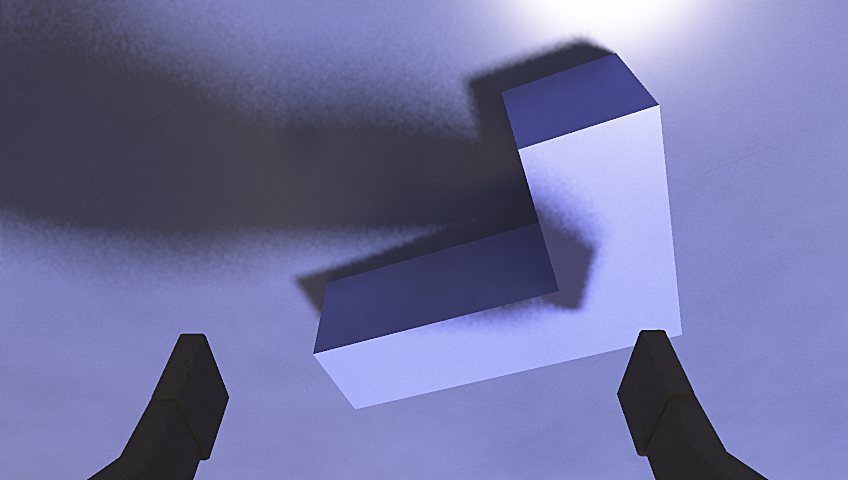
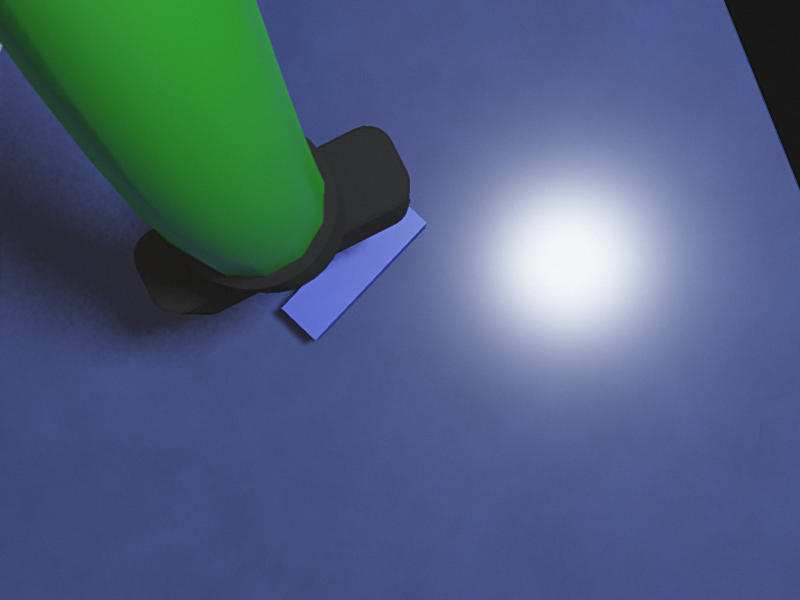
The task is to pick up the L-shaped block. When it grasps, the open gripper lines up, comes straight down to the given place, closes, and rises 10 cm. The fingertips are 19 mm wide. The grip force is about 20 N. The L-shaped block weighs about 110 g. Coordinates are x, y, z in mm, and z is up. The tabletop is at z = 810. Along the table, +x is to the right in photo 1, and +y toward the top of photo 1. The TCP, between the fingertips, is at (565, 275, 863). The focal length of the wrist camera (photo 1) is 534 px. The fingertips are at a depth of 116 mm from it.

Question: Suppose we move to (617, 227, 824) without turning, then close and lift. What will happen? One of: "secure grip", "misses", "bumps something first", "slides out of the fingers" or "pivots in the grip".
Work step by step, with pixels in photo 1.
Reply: Open fingertips: (444, 362) and (711, 359)
Their height above the table: 14 mm
Way in: a finger hits the L-shaped block at (445, 380).
Answer: bumps something first
